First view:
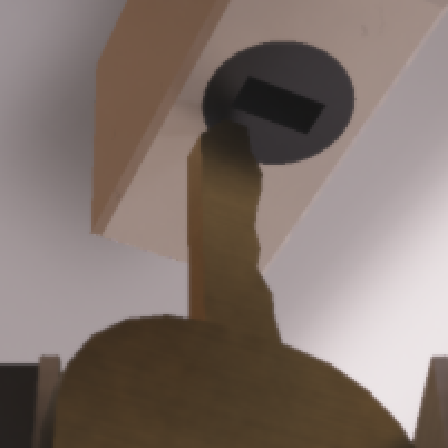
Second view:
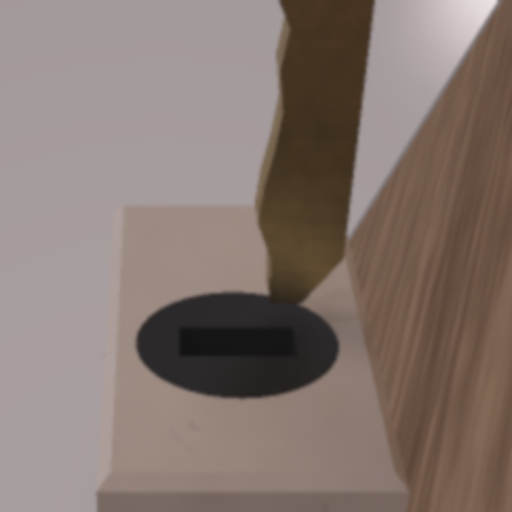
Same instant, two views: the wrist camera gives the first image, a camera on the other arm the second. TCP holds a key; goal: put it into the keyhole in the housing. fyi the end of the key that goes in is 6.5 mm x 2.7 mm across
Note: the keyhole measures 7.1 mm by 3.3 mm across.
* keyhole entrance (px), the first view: (278, 105)
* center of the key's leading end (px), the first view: (229, 134)
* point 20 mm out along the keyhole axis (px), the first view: (296, 279)
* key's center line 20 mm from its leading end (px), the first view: (237, 311)
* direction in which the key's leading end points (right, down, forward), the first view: [-0.02, -0.76, 0.65]
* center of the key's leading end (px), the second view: (283, 292)
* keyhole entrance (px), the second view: (237, 342)
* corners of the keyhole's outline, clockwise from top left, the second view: (179, 328), (292, 328), (297, 356), (179, 356)
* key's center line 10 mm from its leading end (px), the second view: (297, 135)
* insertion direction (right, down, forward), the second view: [0.00, 0.75, 0.66]
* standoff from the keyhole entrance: 2 mm
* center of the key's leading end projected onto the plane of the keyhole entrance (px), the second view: (282, 316)
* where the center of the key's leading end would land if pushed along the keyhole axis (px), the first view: (228, 121)

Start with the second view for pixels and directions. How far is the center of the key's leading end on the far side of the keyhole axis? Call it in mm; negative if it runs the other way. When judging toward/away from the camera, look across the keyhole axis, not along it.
3

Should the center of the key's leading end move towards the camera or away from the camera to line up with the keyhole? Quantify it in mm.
towards, 3 mm

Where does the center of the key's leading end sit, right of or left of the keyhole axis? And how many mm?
right, 3 mm

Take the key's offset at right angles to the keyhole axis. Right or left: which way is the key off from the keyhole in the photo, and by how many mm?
Right, 3 mm

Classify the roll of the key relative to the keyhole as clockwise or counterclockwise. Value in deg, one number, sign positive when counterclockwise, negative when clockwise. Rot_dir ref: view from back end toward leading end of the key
1

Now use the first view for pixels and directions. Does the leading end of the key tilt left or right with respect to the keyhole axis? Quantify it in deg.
right, 1°
